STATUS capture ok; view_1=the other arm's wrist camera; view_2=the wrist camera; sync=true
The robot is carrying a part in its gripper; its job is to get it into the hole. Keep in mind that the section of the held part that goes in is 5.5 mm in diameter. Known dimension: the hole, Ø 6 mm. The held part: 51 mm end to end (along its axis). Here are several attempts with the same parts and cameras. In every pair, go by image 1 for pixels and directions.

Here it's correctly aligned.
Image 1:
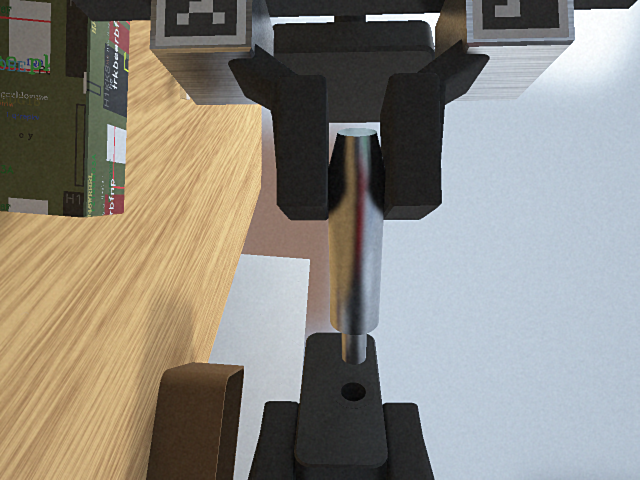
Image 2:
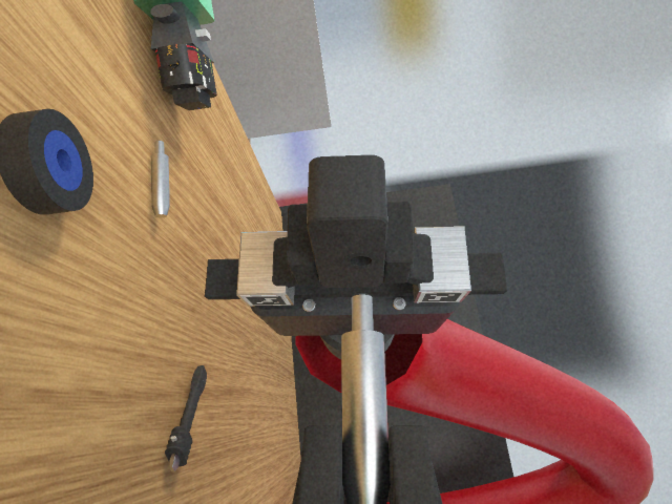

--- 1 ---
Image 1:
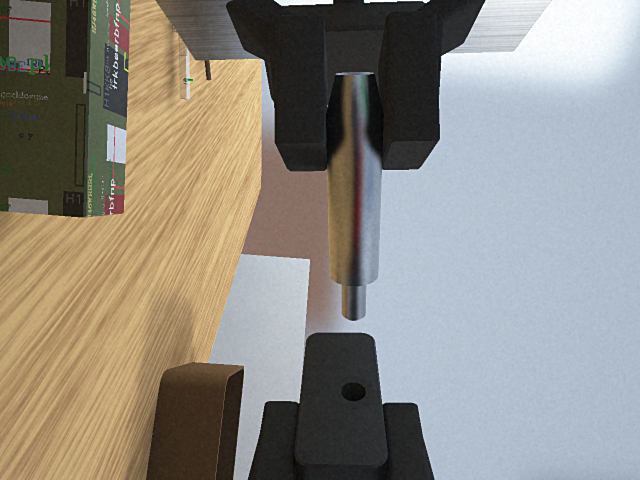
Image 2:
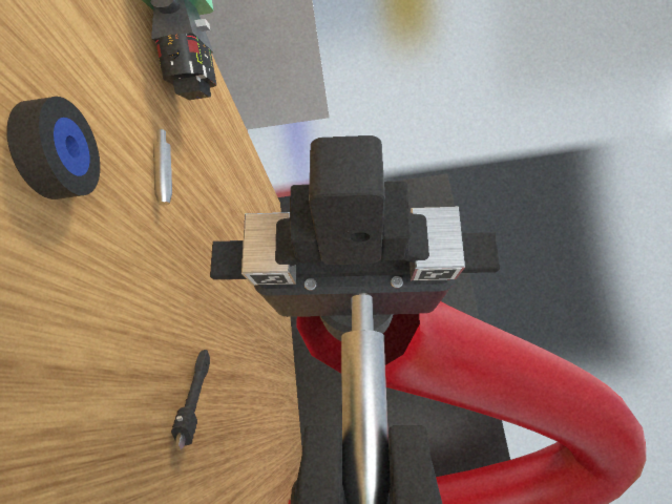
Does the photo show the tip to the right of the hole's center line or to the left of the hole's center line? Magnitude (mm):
Left, 0.2 mm
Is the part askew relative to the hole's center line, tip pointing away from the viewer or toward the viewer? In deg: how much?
Toward, 1°

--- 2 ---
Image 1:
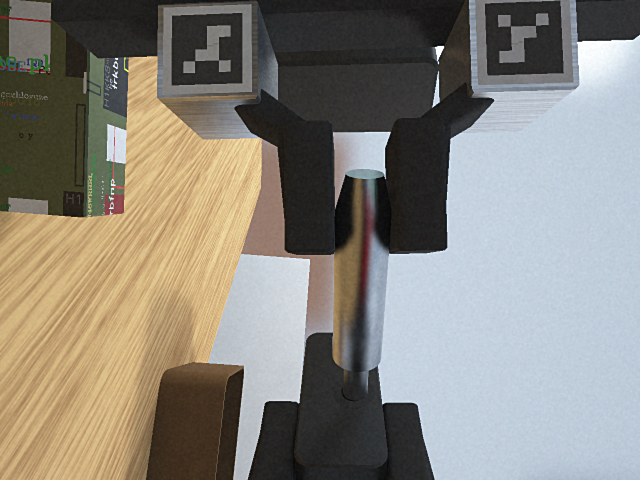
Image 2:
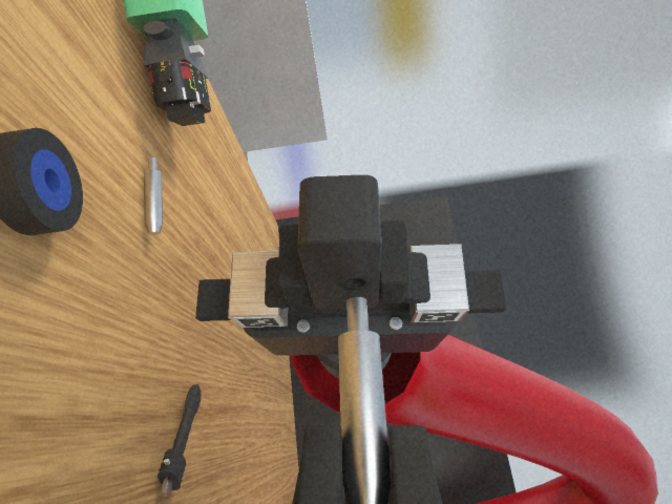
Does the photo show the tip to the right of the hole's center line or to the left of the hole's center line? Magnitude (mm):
Right, 0.4 mm
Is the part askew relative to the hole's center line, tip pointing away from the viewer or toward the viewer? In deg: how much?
Toward, 3°
